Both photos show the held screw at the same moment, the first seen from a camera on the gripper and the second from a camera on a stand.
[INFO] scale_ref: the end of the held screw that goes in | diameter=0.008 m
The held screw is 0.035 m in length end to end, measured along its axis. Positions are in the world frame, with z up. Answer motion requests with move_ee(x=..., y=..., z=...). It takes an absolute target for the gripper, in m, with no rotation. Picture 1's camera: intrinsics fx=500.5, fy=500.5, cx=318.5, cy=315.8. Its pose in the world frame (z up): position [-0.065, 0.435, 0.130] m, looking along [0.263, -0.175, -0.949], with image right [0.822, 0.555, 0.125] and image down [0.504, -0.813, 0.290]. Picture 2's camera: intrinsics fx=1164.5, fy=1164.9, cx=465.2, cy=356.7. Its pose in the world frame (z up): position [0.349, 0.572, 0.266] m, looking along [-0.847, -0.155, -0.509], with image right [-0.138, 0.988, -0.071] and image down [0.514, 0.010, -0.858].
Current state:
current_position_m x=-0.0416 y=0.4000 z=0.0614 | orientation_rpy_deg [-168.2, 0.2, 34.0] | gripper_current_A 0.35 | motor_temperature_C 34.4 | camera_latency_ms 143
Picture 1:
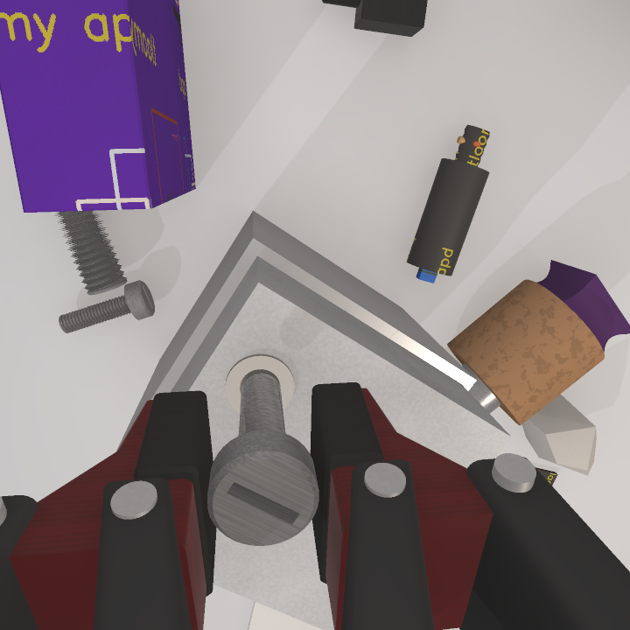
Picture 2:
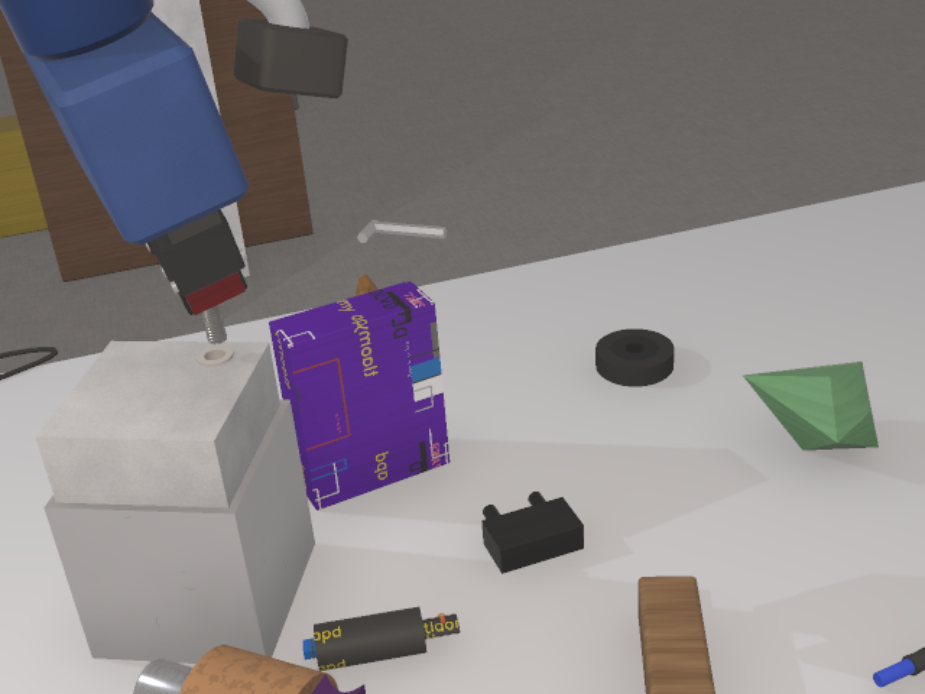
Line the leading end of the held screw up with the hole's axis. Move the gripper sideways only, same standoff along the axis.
move_ee(x=-0.0405, y=0.3979, z=0.0614)
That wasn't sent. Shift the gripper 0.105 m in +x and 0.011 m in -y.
move_ee(x=0.0634, y=0.3890, z=0.0614)
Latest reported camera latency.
143 ms
